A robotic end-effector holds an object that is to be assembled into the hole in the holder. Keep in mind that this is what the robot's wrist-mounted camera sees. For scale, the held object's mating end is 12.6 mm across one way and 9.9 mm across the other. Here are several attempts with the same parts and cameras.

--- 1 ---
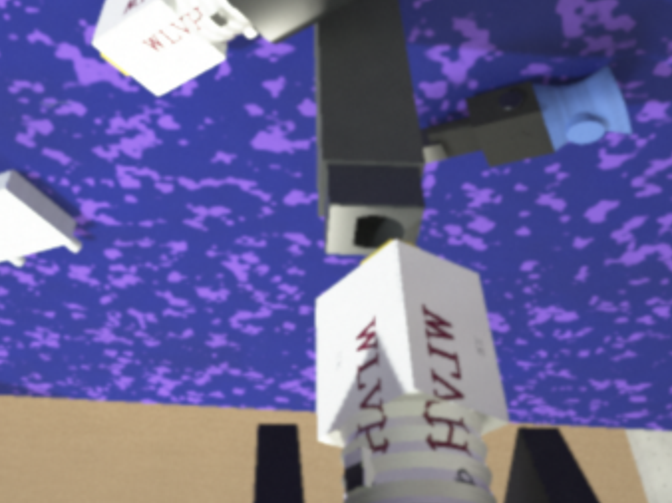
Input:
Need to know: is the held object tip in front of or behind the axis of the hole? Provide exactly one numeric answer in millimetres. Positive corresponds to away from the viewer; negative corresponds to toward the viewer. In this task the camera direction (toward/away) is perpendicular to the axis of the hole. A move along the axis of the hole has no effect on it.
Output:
-3.1
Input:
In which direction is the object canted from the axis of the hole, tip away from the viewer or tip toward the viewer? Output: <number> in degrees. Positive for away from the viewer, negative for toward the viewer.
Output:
3
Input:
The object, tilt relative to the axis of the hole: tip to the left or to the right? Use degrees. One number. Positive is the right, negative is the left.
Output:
0
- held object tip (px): (390, 256)

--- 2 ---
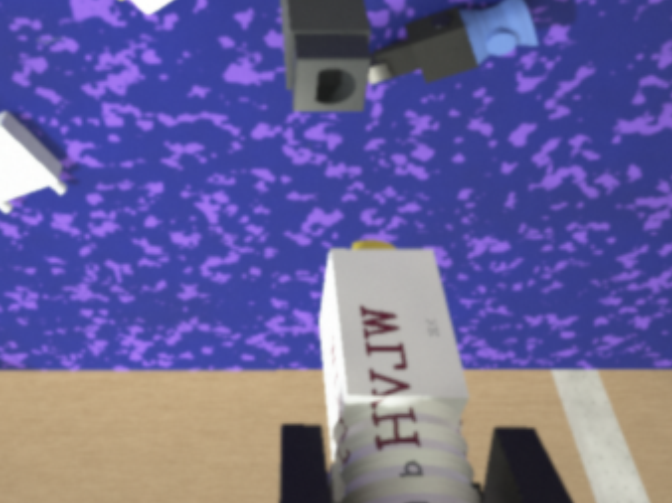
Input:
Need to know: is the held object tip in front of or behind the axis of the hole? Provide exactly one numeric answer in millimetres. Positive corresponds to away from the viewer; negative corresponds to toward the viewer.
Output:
-3.9
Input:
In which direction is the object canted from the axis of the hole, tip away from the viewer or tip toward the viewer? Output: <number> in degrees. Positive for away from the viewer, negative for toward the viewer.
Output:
0
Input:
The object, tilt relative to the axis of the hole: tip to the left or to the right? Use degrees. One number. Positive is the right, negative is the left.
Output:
0
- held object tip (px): (368, 257)
